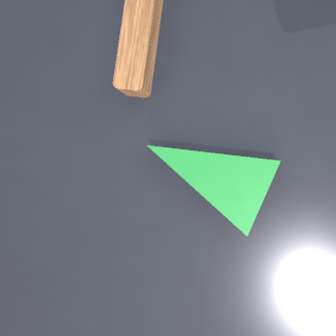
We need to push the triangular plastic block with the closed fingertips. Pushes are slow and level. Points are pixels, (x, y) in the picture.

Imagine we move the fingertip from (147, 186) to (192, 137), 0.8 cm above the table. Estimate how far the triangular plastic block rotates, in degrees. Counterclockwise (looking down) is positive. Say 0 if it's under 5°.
-34
